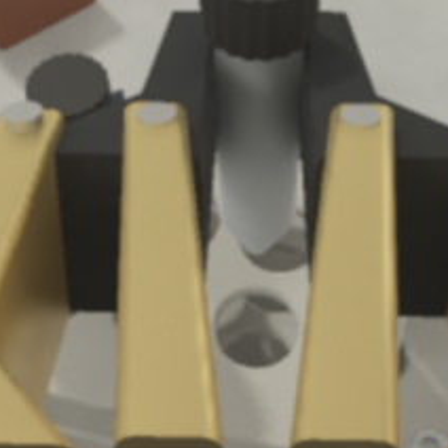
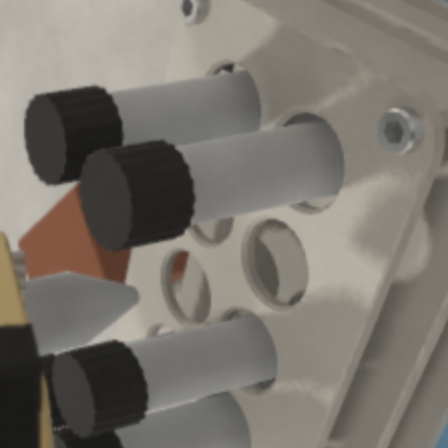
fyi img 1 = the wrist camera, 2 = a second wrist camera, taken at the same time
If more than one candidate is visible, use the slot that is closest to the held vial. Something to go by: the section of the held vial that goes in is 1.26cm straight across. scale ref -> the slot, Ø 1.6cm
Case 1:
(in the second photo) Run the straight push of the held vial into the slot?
Yes. It's lined up and straight, so push it straight in.

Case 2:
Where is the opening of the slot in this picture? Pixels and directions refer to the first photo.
(256, 326)

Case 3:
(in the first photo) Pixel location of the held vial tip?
(257, 246)

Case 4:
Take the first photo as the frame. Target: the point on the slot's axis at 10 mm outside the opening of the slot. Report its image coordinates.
(256, 300)

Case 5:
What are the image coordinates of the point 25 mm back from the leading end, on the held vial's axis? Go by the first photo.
(257, 158)

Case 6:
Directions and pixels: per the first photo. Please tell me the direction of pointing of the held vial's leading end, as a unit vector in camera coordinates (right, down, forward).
[0.01, 0.71, 0.71]

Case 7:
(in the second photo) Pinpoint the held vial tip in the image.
(134, 295)

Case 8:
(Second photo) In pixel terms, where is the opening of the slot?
(272, 263)

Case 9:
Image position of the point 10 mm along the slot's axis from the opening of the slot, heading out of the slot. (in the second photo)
(224, 274)

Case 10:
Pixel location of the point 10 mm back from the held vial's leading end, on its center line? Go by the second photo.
(81, 307)

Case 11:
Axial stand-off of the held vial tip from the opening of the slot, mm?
28.0 mm

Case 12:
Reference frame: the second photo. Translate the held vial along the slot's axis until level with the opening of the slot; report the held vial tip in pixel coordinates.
(272, 263)

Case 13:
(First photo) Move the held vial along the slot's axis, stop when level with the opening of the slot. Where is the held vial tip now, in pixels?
(256, 326)

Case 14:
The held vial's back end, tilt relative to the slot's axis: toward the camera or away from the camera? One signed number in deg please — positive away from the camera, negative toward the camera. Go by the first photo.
0
